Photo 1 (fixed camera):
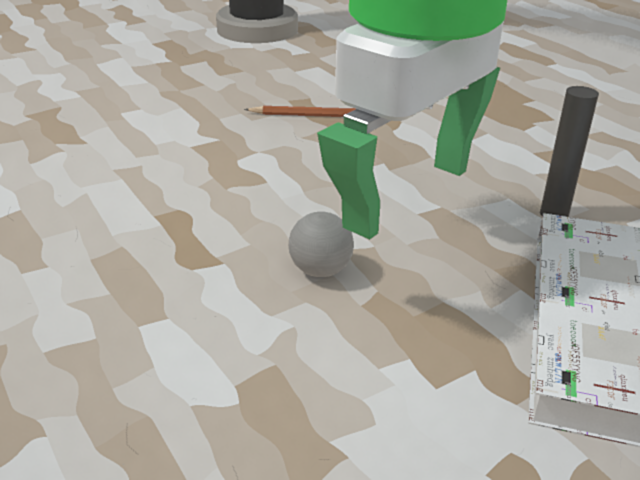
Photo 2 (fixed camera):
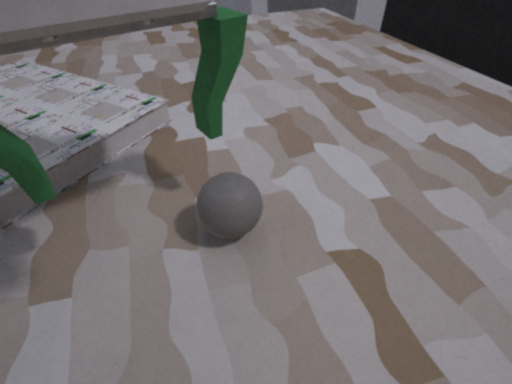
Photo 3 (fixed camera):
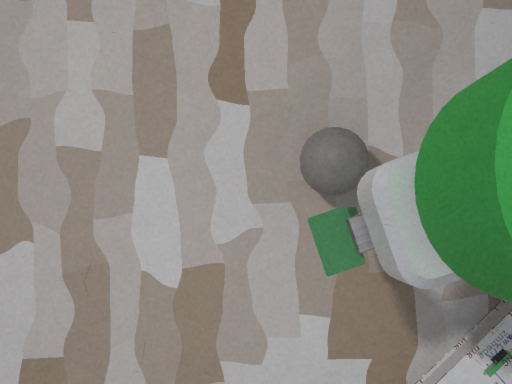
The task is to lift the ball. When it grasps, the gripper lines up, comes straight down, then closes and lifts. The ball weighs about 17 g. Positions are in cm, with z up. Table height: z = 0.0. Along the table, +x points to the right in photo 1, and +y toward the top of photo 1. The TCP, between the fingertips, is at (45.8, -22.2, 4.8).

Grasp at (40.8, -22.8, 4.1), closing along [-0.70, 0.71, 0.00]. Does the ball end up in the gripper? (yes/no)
no
